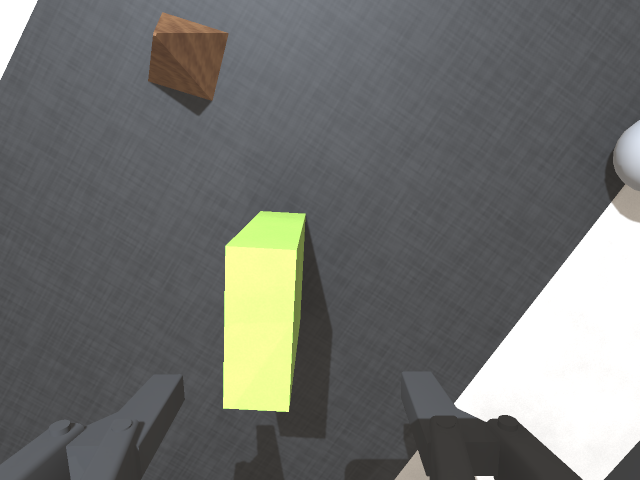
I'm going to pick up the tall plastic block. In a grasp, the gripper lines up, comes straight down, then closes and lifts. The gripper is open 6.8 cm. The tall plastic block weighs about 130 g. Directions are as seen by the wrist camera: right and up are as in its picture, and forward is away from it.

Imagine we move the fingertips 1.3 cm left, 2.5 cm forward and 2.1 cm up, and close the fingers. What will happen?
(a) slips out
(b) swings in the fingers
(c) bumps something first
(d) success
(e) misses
d

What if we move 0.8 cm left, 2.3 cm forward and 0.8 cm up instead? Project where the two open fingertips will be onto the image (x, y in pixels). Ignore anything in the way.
[180, 343] and [366, 341]

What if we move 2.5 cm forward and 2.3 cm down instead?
[204, 428] and [388, 426]
